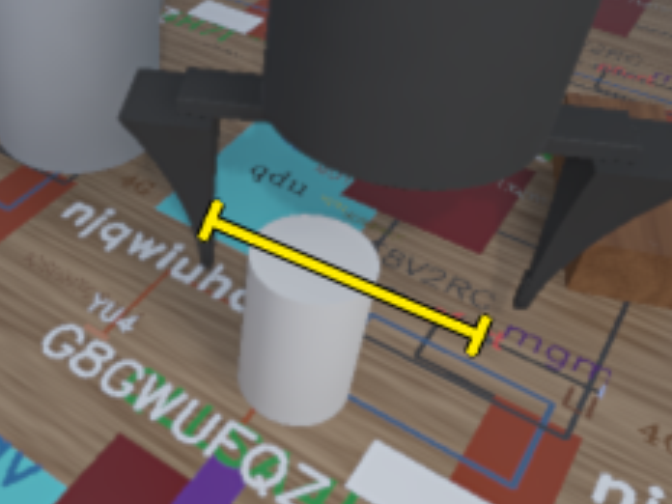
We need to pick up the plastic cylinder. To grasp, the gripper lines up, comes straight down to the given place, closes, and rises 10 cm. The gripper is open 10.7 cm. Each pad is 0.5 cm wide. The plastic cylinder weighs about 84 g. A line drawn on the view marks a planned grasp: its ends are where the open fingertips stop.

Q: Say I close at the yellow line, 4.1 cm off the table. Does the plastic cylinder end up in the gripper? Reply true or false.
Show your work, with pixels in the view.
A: Open fingertips: (210, 220) and (478, 335)
Way in: clear.
The fingers overlap it by 2.5 cm from their tips.
They meet a corner or a slope.
That's too steep for friction to hold.
Answer: false
